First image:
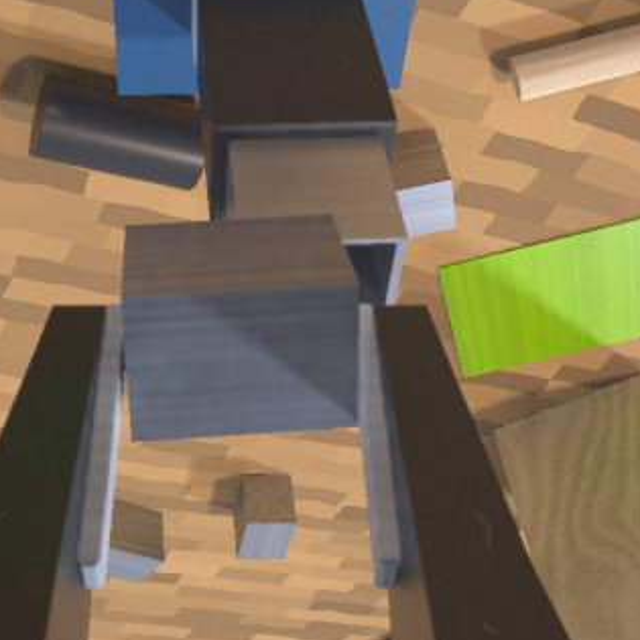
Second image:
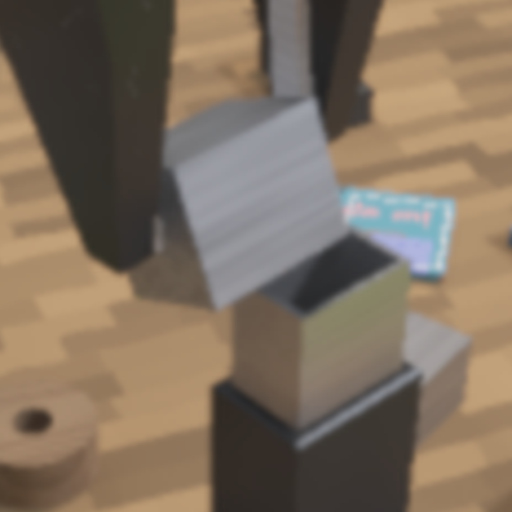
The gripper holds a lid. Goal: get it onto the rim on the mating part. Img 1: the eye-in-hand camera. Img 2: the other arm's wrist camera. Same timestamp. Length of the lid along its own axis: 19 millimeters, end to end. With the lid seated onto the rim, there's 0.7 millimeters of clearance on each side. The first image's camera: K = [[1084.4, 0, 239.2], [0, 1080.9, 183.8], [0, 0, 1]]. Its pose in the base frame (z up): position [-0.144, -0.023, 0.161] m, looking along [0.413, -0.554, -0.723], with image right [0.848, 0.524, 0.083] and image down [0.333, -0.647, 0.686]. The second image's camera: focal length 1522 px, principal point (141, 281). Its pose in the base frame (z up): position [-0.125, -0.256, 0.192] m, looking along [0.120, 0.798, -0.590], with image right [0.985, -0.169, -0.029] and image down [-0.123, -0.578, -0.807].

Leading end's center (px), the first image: (231, 283)
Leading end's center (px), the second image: (242, 267)
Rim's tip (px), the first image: (319, 277)
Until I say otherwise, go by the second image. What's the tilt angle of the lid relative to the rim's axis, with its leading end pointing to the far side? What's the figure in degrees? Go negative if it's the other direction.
-16
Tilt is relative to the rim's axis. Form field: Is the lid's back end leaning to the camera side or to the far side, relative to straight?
The back end leans 16° to the far side.
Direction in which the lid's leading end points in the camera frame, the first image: [-0.07, -0.35, 0.93]
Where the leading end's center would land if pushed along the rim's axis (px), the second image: (241, 289)
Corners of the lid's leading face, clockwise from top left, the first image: (125, 224), (331, 212), (331, 340), (135, 352)
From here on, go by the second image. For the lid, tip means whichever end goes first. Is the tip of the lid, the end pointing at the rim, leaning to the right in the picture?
Yes
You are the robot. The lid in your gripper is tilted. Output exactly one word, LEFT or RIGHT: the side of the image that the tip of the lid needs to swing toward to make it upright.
LEFT
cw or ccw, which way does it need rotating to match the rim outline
cw
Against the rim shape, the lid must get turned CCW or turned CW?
CW
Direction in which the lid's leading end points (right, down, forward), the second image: [0.29, 0.91, 0.31]
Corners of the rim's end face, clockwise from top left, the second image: (232, 274), (340, 217), (412, 259), (302, 320)
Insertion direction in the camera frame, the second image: [0.03, 0.81, 0.59]
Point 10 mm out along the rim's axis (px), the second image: (325, 203)
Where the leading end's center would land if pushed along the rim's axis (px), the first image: (229, 261)
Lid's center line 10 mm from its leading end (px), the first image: (237, 324)
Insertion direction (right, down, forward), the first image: [-0.08, -0.69, 0.72]
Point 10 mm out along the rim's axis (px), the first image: (331, 342)
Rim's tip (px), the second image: (322, 267)
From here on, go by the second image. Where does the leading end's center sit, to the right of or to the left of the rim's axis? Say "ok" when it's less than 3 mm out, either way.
Left
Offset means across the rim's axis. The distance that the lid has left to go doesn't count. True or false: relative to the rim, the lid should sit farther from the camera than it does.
True
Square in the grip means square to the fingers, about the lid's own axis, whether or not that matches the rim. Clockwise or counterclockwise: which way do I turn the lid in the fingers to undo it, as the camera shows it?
clockwise
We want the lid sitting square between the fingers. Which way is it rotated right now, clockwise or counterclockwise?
Right now it's rotated counterclockwise, by 2°.
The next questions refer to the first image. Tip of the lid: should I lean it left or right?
Right.
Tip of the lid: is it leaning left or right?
Left.
